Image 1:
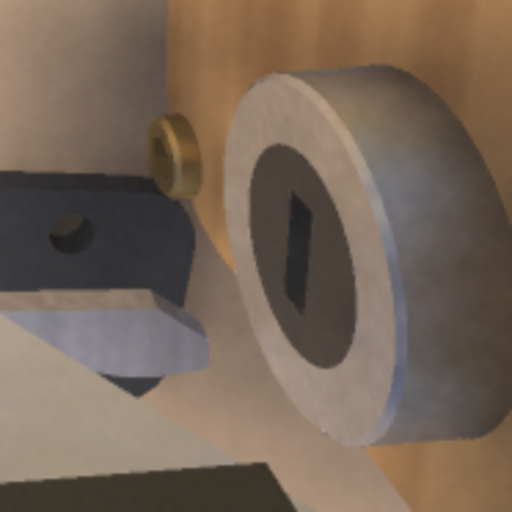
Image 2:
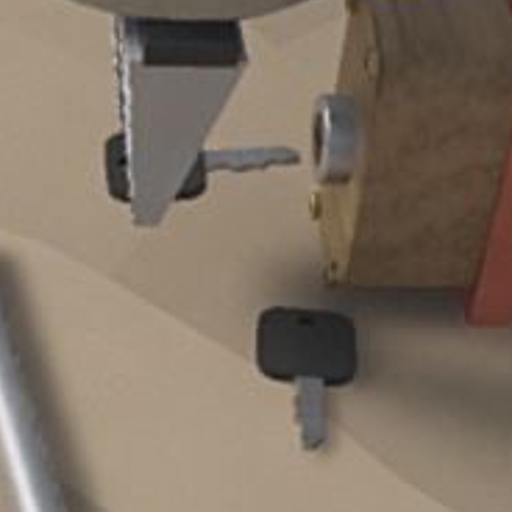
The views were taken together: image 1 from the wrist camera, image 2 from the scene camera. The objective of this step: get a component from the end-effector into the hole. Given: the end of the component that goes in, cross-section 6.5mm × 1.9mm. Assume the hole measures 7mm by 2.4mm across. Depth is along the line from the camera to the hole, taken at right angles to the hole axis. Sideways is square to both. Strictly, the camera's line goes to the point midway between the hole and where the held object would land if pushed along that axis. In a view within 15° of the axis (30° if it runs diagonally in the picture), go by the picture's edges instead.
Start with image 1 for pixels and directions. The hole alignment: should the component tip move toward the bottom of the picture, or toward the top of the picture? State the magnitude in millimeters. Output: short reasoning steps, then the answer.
Leading end at (203, 344), hole at (298, 253)
Gap along the axis ≈ 5.0 mm
Pushed straight in, it lands at (287, 337)
Its miss has a component of 83.8 px toward the bottom of the picture
Scale that way ≈ 18.35 px/mm
Offset = 83.8 / 18.35 = 4.6 mm
=> 4.6 mm up

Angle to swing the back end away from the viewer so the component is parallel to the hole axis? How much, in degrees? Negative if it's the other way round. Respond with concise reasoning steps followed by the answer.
Leading end at (203, 344)
10 mm back along its center line: (32, 347)
If it were straight, that would be at (35, 357)
The difference has a component of 2.8 px away from the viewer
At about 4.08 px/mm, that's 2.8 / 4.08 = 0.7 mm
Its back end leans asin(0.7 / 10) = 4° that way, so its leading end points toward the viewer
=> -4

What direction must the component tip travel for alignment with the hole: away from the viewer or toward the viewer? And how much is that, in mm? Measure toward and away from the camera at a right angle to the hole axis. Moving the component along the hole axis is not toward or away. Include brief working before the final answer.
Image 1: leading end at (203, 344), hole at (298, 253)
Image 2: leading end at (299, 157), hole at (318, 139)
Let g be the gap along the axis, d the offset away from image 1's camera, and s the offset downward in image 1
s ≈ 4.6 mm
In image 1 it looks 6.2 mm out along the axis: 0.92 g + 0.4 d - 0.01 s = 6.2
In image 2 it looks 4.2 mm across the axis (down is positive): 1.0 d + 0.01 s = 4.2
Solving: g = 5.0 mm, d = 4.2 mm
=> 4.2 mm toward

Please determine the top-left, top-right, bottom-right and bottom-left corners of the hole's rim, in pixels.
(292, 189), (313, 212), (304, 317), (285, 292)

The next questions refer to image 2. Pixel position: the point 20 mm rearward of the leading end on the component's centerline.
(210, 162)

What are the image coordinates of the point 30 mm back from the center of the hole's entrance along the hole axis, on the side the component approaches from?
(186, 137)

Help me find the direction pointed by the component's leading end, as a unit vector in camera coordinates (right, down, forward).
[1.00, -0.05, -0.05]

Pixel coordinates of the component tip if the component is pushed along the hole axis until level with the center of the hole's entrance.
(321, 157)

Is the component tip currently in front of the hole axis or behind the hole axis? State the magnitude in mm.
4.5 mm in front

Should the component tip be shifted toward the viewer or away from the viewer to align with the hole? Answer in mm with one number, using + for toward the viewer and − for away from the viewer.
-4.5
